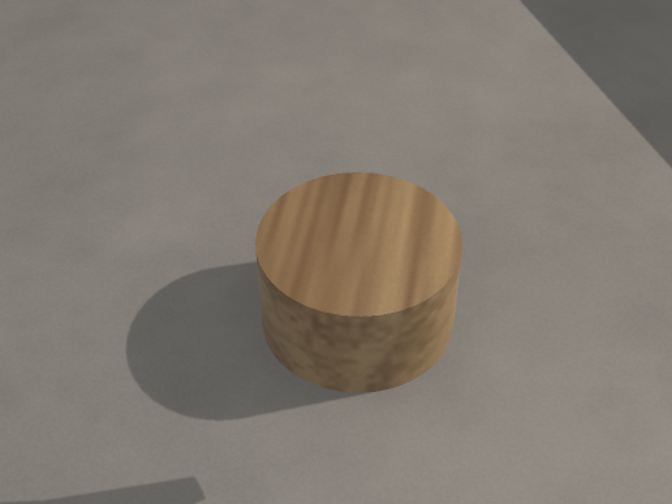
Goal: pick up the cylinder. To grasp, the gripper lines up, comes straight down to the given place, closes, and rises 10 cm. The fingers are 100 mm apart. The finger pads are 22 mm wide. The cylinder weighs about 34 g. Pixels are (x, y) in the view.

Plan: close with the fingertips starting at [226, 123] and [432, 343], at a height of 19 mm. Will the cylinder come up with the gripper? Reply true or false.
true
